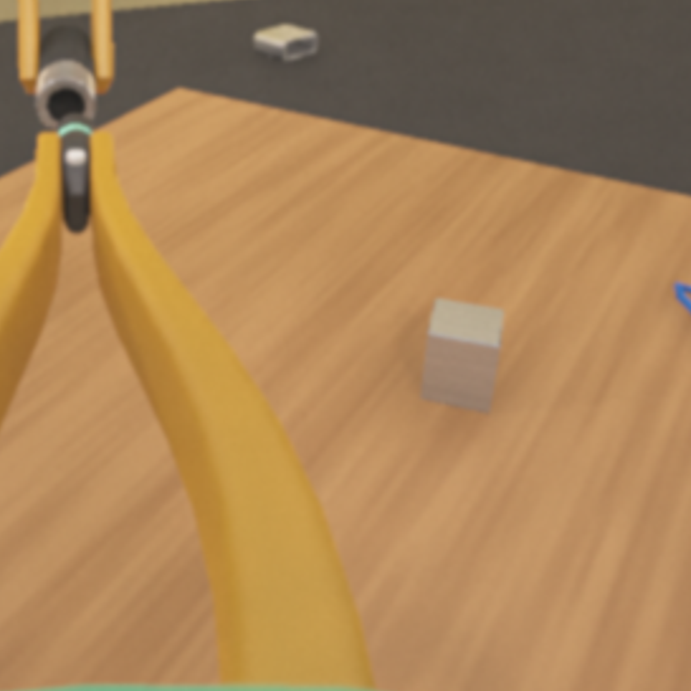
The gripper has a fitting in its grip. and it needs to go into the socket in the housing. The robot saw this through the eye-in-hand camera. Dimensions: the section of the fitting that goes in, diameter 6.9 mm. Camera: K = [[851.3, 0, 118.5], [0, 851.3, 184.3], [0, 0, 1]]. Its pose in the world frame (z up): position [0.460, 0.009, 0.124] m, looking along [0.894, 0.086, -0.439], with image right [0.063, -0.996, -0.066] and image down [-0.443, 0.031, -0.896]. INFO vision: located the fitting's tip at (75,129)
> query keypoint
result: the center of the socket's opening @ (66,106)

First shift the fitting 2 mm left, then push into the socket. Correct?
Yes. It's already straight, so go ahead.

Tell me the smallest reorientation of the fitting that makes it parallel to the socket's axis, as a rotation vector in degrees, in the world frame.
[0, 0, 0]

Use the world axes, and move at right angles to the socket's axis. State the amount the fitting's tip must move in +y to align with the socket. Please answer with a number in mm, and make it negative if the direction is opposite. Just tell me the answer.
2

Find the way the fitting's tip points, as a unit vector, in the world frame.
[0.99, 0.11, 0.07]

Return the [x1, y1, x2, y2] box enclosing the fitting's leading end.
[56, 113, 94, 146]

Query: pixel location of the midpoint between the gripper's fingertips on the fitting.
(76,165)

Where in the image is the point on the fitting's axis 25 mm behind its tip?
(76,200)

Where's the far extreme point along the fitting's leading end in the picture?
(75,146)

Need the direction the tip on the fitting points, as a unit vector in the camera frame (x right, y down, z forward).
[-0.05, -0.50, 0.86]

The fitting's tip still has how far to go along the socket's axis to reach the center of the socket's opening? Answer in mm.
11 mm

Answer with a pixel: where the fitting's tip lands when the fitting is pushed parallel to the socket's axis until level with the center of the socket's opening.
(75,105)
